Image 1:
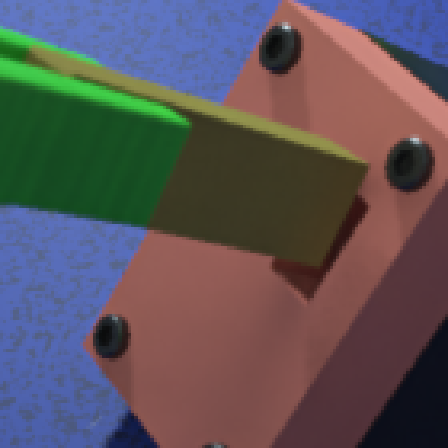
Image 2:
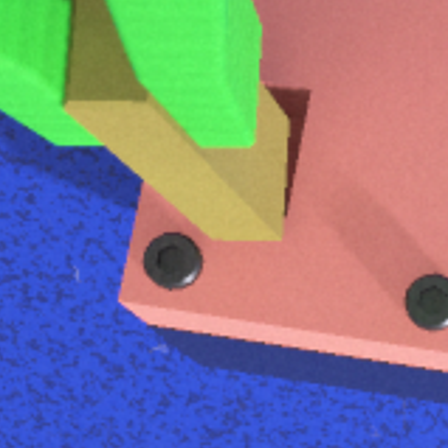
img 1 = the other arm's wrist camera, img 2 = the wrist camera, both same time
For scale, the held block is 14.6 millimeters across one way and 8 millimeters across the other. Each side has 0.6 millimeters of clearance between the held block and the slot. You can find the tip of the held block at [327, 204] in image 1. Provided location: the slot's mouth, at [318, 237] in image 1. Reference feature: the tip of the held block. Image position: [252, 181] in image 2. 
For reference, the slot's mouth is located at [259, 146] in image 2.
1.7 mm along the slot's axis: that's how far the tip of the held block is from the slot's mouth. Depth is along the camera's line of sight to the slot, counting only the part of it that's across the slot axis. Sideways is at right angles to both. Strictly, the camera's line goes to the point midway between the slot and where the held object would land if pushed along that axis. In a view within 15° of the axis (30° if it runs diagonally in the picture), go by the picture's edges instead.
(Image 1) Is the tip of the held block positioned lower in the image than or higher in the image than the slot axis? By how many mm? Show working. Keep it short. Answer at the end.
Leading end at [327, 204], slot at [318, 237]
Gap along the axis ≈ 1.7 mm
Pushed straight in, it lands at [336, 206]
Its miss has a component of 34.3 px toward the top of the picture
Scale that way ≈ 7.71 px/mm
Offset = 34.3 / 7.71 = 4.4 mm
So: Higher, 4.4 mm

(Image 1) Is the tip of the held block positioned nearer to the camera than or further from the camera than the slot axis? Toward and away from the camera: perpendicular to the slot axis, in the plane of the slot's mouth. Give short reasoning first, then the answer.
Image 1: leading end at [327, 204], slot at [318, 237]
Image 2: leading end at [252, 181], slot at [259, 146]
Let g be the gap along the axis, d the offset away from image 1's camera, and s the offset downward in image 1
s ≈ -4.4 mm
In image 1 it looks 0.1 mm out along the axis: 0.69 g + 0.73 d + 0.01 s = 0.1
In image 2 it looks -2.7 mm across the axis (right is positive): 0.95 d + 0.32 s = -2.7
Solving: g = 1.6 mm, d = -1.4 mm
So: Nearer

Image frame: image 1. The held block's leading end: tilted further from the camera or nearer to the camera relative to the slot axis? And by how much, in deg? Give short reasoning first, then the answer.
Leading end at [327, 204]
20 mm back along its center line: [225, 176]
If it were straight, that would be at [218, 170]
The difference has a component of 7.9 px nearer to the camera
At about 5.64 px/mm, that's 7.9 / 5.64 = 1.4 mm
Its rear end leans asin(1.4 / 20) = 4° that way, so its leading end points further from the camera
So: Further, 4 deg

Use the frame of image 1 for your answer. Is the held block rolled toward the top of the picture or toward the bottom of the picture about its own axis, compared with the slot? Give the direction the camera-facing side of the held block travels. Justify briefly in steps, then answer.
Across its leading end, its midline runs from [305, 249] to [350, 157]
Matched to the slot, that would run from [300, 246] to [354, 160]
So it's rolled about 8° toward the top of the picture
So: Up
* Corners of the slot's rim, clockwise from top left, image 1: [330, 168], [370, 206], [306, 306], [269, 266]
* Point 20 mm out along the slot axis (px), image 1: [210, 206]
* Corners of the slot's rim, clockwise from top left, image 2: [233, 77], [311, 89], [286, 217], [207, 204]
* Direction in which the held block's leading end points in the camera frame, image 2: [0.02, 0.19, 0.98]
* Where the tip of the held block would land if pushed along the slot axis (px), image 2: [254, 184]

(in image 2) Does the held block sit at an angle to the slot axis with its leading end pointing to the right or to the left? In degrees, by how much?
Right, 3 deg
